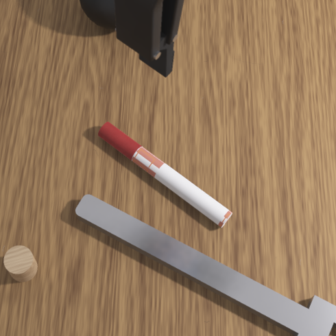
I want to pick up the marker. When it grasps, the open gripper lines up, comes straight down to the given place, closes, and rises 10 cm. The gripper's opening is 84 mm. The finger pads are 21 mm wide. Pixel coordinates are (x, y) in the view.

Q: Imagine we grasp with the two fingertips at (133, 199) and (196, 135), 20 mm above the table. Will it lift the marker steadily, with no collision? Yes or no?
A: No
